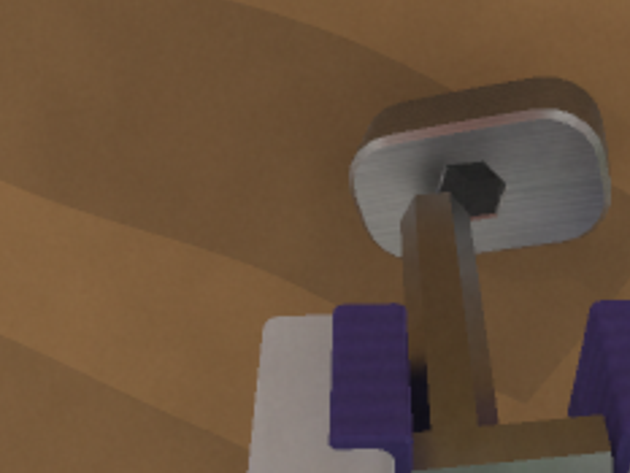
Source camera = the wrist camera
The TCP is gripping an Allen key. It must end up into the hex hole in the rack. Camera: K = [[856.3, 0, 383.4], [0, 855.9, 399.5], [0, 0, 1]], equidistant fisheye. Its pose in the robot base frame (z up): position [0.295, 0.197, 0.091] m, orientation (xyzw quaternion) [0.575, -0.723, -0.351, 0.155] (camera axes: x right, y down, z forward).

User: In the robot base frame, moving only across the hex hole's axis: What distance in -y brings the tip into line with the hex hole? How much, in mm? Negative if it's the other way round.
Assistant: 4.9
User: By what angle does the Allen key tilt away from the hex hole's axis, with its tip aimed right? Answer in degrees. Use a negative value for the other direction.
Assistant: -12
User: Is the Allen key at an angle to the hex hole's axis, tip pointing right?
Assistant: No
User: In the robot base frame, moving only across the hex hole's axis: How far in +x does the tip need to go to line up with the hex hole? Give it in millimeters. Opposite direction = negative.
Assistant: 0.3
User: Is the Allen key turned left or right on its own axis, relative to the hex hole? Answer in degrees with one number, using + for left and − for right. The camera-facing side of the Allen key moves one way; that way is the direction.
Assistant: -10
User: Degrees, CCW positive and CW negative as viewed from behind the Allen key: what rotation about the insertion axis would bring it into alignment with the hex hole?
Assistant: 10°
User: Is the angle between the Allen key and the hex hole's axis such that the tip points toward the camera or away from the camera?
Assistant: Toward
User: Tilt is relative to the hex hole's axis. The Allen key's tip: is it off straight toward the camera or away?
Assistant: Toward, by 3°.
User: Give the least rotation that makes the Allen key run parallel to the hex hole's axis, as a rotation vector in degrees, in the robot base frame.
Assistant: [-9, 8, 0]
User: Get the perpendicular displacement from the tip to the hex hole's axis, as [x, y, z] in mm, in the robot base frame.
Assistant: [0.3, -4.9, 0.0]
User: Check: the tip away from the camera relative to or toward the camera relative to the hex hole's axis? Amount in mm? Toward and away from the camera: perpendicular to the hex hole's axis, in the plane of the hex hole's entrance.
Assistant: Away, 2.4 mm
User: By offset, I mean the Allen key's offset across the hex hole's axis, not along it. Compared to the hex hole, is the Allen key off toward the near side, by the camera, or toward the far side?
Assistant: Toward the far side, 2.4 mm.
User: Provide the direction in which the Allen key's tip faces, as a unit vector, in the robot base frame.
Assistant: [0.14, 0.16, -0.98]
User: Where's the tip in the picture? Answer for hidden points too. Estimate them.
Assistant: [434, 215]
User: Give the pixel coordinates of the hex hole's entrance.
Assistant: [471, 191]
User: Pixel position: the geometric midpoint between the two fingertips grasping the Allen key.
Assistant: [492, 361]
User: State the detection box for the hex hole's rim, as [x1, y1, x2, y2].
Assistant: [438, 163, 504, 219]
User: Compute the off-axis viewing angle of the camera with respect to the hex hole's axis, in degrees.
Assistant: 30 degrees
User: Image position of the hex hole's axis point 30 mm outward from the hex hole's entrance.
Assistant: [445, 323]
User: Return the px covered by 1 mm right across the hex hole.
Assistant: 7.1
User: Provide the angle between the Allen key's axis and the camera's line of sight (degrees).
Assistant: 37 degrees
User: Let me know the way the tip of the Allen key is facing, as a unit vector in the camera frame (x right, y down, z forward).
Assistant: [-0.02, -0.76, 0.65]
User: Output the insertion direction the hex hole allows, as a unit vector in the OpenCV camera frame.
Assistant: [0.18, -0.69, 0.71]
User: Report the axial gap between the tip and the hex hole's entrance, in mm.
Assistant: 4.5 mm
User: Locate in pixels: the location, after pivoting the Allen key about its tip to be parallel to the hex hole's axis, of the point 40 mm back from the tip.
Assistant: [381, 419]
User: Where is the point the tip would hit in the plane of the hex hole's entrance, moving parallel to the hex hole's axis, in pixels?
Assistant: [438, 199]
